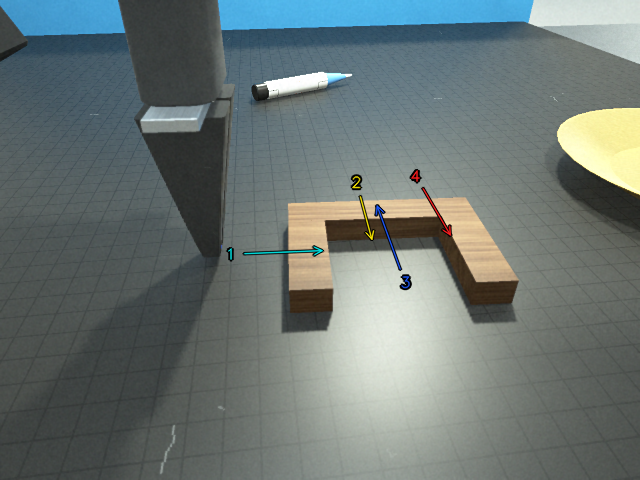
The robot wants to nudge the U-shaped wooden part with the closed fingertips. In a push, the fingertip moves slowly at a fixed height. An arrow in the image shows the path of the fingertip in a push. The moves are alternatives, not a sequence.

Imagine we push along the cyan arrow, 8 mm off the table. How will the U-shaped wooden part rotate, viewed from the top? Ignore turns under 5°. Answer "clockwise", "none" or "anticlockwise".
none

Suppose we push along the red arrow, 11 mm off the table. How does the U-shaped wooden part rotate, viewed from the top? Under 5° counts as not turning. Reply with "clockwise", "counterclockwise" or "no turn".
clockwise
